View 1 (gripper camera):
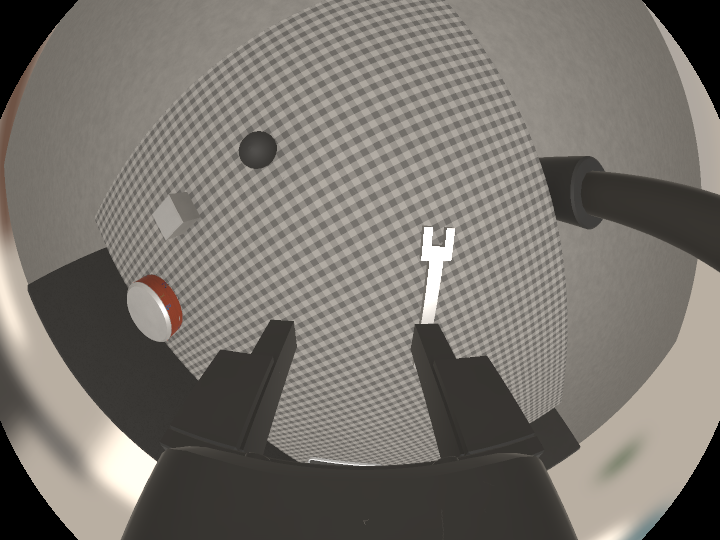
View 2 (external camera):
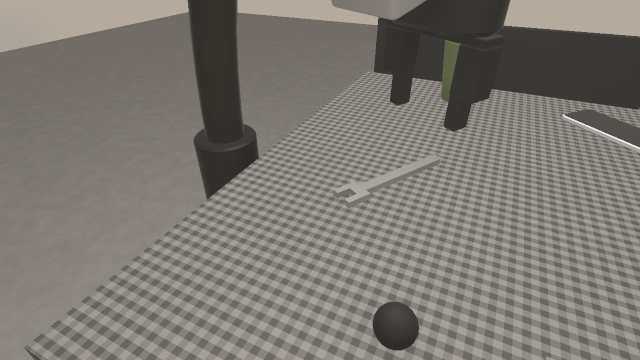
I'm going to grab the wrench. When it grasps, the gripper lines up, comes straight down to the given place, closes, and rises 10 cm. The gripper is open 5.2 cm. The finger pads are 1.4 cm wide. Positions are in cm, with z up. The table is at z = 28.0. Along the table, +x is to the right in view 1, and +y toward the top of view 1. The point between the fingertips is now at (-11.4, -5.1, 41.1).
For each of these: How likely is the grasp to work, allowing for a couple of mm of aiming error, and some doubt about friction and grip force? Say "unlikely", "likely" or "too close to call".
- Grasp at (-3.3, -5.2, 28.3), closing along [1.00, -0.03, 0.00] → likely
